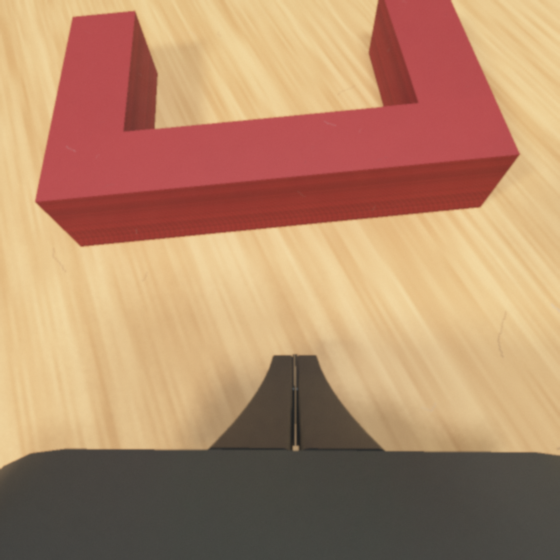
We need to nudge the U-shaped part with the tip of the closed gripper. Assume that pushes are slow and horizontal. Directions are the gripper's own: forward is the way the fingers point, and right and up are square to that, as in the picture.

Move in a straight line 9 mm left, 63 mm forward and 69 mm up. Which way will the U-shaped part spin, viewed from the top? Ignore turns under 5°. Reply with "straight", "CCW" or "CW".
straight

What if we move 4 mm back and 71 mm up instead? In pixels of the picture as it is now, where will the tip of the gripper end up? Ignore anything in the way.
(292, 129)
